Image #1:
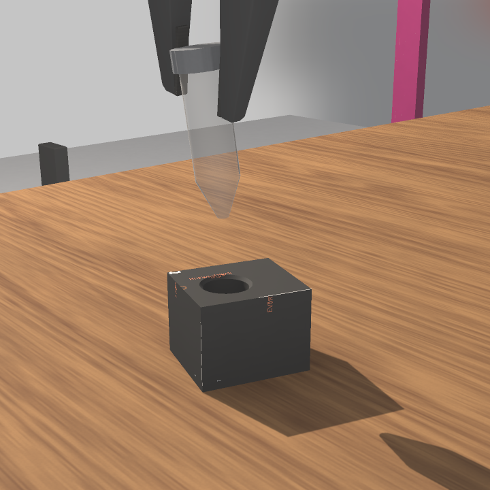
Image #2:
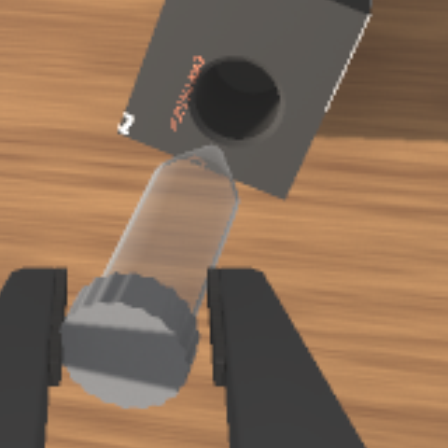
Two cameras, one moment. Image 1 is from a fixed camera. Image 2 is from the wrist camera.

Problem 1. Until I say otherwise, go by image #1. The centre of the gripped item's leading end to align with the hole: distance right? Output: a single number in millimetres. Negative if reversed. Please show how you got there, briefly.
Tip at (223,217), hole at (225,283)
Gap along the axis ≈ 23.4 mm
Pushed straight in, it lands at (224,283)
Its miss has a component of 1.8 px left
Scale that way ≈ 2.94 px/mm
Offset = 1.8 / 2.94 = 0.6 mm
=> 0.6
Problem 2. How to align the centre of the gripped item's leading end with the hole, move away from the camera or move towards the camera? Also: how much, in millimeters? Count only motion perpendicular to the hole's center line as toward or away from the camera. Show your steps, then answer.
Image #1: tip at (223,217), hole at (225,283)
Image #2: tip at (212,154), hole at (236,102)
Let g be the gap along the axis, d the offset away from image #1's camera, and s the offset to the right in image #1
s ≈ -0.6 mm
In image #1 it looks 22.2 mm out along the axis: 0.93 g + 0.36 d = 22.2
In image #2 it looks -1.0 mm across the axis (right is positive): -0.91 d + 0.42 s = -1.0
Solving: g = 23.6 mm, d = 0.8 mm
=> 0.8 mm towards
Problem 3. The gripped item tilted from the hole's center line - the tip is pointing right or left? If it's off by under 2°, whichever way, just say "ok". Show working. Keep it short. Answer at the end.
Tip at (223,217)
50 mm back along its center line: (201,64)
If it were straight, that would be at (221,62)
The difference has a component of 19.5 px left
At about 3.21 px/mm, that's 19.5 / 3.21 = 6.1 mm
Its back end leans asin(6.1 / 50) = 7° that way, so its tip points right
=> Right
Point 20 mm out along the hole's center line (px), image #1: (225,227)
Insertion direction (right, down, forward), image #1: [0.01, 0.95, 0.32]
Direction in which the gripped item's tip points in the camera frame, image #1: [0.13, 0.94, 0.33]
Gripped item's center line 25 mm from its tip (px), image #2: (176,234)
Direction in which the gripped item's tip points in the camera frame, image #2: [0.27, -0.58, 0.77]
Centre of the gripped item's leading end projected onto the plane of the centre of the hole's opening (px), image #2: (230,101)
